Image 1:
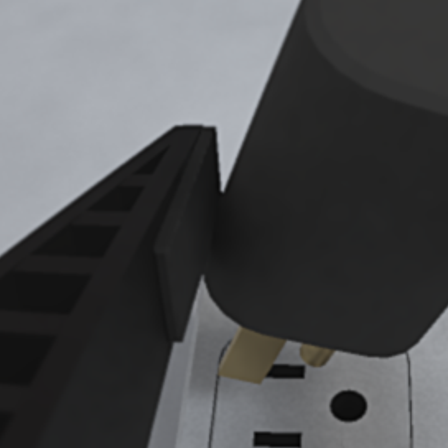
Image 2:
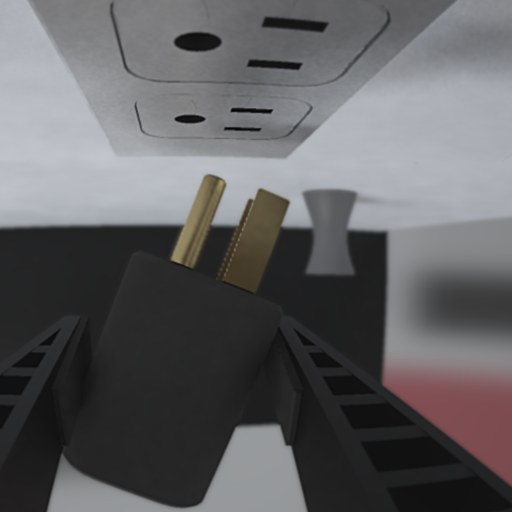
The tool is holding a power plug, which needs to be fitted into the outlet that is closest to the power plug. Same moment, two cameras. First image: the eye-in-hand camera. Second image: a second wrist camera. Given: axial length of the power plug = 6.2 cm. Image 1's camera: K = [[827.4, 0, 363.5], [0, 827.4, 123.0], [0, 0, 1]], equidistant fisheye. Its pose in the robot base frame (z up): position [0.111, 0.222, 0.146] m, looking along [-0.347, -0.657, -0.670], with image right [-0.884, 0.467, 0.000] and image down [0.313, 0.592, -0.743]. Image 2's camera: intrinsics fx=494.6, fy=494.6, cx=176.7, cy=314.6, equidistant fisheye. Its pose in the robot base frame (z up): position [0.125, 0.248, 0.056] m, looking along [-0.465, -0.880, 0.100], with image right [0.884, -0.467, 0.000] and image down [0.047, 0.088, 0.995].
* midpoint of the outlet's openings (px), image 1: (311, 405)
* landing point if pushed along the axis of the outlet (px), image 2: (243, 124)
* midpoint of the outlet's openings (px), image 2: (220, 119)

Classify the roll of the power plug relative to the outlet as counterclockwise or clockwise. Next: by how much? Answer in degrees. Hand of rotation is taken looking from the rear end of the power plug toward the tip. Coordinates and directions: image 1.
counterclockwise, 0.2°
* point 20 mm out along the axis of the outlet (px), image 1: (304, 338)
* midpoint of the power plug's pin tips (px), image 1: (276, 347)

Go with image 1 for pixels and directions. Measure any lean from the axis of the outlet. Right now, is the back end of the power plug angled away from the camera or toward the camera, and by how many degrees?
Toward the camera, 4.6 degrees

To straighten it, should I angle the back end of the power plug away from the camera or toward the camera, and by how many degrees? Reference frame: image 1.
Away from the camera, 4.6 degrees
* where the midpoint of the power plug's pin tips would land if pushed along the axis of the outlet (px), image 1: (282, 390)
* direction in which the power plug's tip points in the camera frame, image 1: [-0.36, 0.68, 0.64]
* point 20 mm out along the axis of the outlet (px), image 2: (221, 221)

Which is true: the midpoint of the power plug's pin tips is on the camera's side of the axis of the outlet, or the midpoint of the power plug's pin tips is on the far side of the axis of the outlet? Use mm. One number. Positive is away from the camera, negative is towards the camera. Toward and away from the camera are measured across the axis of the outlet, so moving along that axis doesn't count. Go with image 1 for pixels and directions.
3.4

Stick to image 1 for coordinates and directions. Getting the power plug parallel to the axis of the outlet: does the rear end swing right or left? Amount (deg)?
left, 20.9°

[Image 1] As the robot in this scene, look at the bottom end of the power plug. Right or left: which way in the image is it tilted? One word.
left
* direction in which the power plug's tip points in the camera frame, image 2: [0.36, -0.93, -0.08]
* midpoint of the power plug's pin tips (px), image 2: (244, 189)

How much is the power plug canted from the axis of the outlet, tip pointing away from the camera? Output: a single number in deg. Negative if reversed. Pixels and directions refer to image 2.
3.5

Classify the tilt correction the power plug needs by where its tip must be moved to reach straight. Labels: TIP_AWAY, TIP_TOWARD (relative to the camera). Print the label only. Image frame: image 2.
TIP_TOWARD
